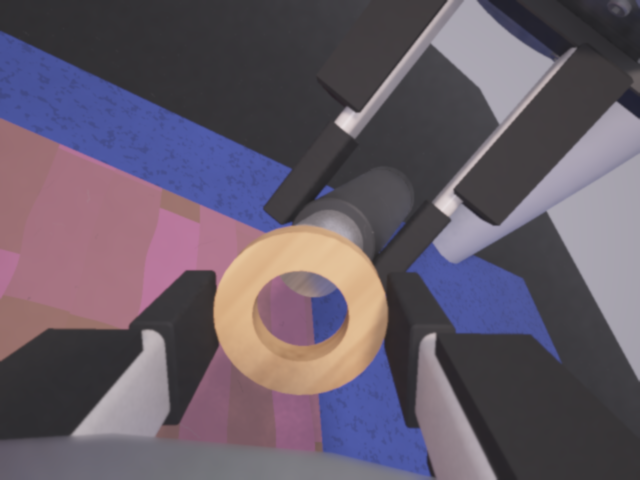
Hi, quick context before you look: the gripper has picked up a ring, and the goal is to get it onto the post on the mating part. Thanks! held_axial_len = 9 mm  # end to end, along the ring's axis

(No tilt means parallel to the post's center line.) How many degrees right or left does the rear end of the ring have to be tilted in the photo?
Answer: 19° left.
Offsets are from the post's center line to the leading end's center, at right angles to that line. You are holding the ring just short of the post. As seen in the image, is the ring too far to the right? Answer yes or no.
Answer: Yes
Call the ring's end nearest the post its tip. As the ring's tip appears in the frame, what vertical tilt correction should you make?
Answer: Tip tilted up
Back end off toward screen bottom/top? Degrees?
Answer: Toward screen top, 3°
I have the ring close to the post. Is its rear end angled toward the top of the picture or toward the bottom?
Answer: Top
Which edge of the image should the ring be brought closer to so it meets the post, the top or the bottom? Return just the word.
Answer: top
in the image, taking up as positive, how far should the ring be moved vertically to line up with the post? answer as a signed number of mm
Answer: +10 mm
